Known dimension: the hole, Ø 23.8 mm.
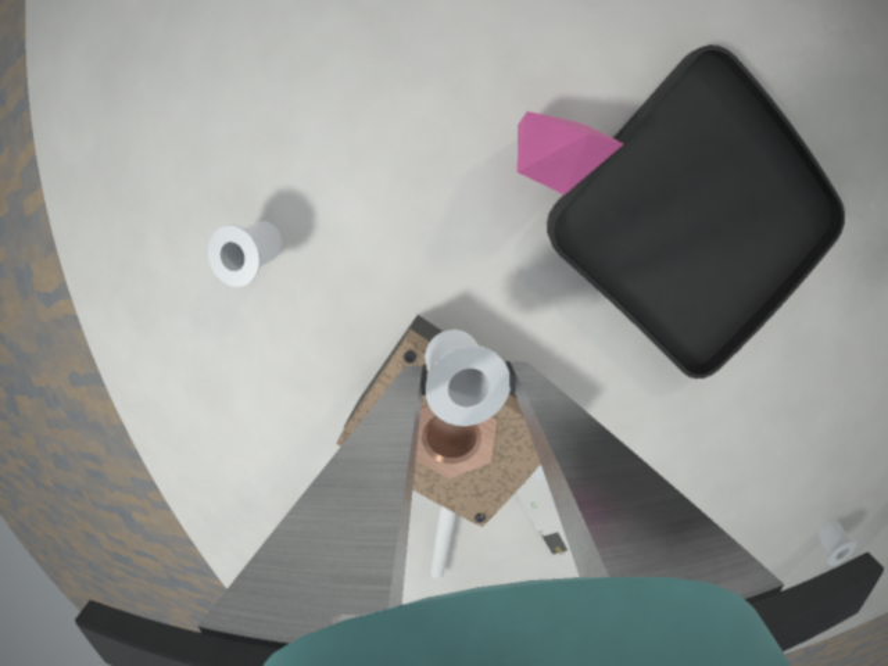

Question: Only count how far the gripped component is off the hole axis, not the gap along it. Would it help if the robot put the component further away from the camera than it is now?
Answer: Yes
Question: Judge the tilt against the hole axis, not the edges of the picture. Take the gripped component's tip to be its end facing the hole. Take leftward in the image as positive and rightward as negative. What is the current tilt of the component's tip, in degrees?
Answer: 11.1°
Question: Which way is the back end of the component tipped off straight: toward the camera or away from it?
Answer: The back end is tipped away from the camera.
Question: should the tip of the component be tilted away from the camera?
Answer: yes
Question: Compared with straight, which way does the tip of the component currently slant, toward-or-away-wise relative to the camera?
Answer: Toward the camera
